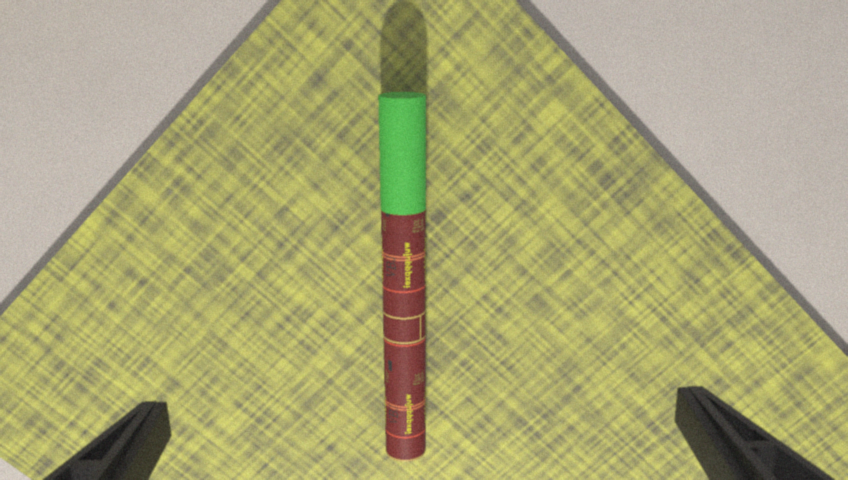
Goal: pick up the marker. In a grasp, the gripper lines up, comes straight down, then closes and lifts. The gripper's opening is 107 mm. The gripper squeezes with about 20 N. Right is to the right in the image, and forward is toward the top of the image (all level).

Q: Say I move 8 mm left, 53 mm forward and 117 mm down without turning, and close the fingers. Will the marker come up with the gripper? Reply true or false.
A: false
